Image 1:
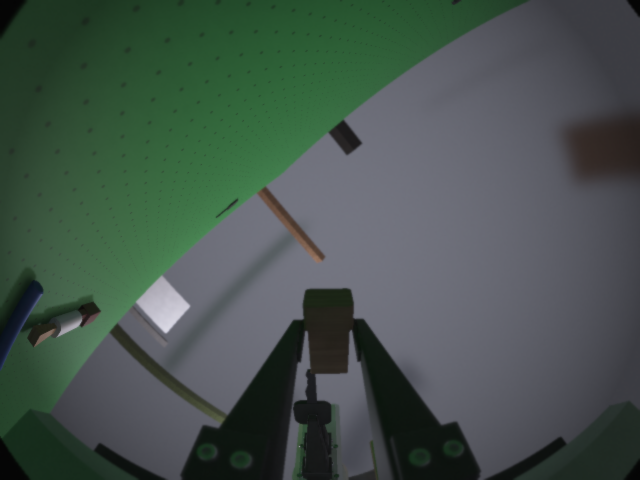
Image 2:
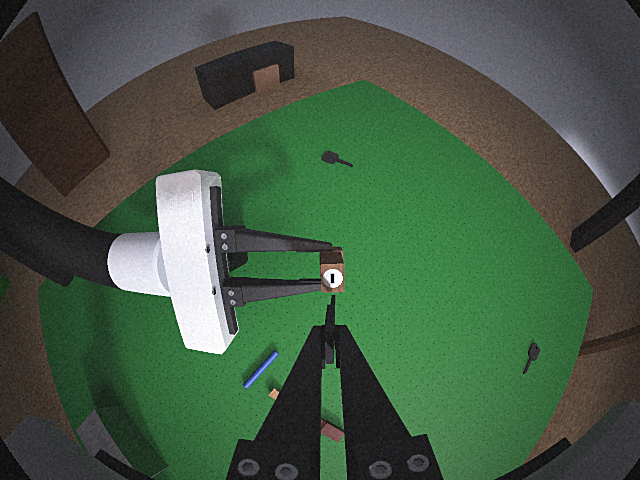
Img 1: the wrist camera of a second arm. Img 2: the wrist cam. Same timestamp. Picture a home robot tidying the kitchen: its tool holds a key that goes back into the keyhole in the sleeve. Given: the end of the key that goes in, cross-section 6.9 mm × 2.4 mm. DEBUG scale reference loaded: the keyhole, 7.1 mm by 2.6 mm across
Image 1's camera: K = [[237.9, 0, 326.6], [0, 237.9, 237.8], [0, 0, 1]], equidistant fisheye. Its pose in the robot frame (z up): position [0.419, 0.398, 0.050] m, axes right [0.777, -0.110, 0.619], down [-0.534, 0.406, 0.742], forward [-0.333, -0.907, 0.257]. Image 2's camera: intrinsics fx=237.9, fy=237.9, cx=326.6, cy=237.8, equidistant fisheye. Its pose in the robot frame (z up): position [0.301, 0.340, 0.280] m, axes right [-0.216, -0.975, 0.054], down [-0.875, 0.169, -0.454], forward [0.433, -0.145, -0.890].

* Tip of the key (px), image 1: (309, 370)
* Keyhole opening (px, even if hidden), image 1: (329, 364)
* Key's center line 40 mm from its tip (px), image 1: (312, 411)
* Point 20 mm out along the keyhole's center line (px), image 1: (329, 386)
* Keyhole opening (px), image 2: (332, 278)
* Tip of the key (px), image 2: (333, 297)
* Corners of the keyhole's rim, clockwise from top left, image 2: (330, 273), (334, 273), (334, 283), (330, 283)
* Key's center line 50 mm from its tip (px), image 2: (329, 343)
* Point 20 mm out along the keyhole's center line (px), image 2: (333, 290)
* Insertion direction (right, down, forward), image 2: [0.00, -0.18, 0.98]
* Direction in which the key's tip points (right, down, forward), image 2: [0.06, -0.18, 0.98]
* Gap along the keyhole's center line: 5.5 mm
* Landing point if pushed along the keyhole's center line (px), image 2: (333, 294)
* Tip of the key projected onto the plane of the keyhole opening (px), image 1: (308, 363)
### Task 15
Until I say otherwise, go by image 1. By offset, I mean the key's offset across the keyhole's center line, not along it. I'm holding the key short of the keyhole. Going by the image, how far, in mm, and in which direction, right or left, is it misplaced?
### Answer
11.4 mm, left
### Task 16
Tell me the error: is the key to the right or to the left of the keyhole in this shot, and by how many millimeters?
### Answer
To the left, 11.4 millimeters
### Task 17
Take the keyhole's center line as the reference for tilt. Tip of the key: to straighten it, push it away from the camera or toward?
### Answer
Toward
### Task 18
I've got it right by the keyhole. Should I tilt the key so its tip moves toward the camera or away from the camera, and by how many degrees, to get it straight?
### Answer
Tip toward the camera, 4°
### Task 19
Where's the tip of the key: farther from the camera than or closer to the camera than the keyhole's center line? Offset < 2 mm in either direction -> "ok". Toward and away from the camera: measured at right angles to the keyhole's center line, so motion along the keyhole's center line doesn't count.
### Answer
ok
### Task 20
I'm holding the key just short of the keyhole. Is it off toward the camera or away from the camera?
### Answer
It's off away from the camera.
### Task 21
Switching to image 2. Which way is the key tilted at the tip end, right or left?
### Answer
Right
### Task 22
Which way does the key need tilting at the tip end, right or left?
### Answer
Left
